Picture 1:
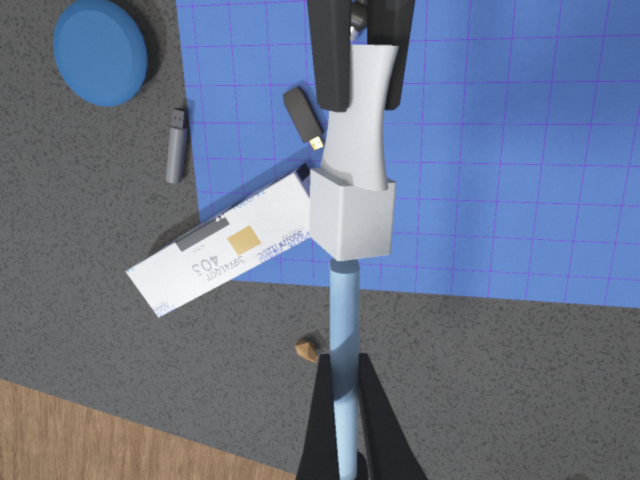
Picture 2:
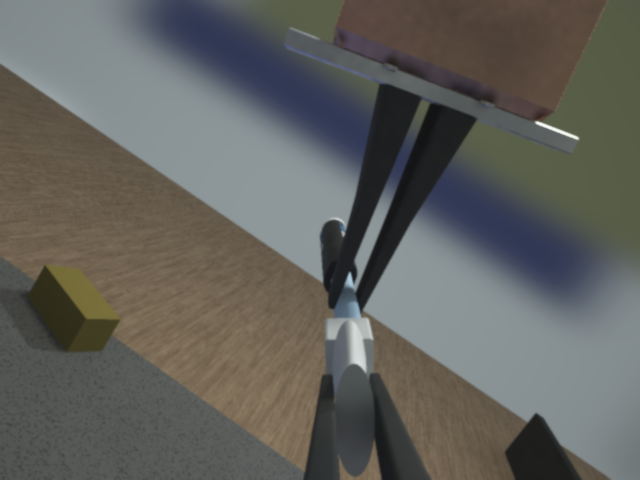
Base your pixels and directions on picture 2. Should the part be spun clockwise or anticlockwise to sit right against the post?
clockwise
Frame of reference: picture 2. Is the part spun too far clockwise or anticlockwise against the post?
anticlockwise
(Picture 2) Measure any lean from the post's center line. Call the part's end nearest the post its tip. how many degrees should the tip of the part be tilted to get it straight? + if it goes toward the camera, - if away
+2°
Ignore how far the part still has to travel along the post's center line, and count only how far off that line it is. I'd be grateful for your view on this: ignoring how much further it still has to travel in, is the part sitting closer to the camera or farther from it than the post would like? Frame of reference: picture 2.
farther
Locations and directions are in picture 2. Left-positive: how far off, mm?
2 mm
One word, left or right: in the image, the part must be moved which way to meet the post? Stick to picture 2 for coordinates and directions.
right
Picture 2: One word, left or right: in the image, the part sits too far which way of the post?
left
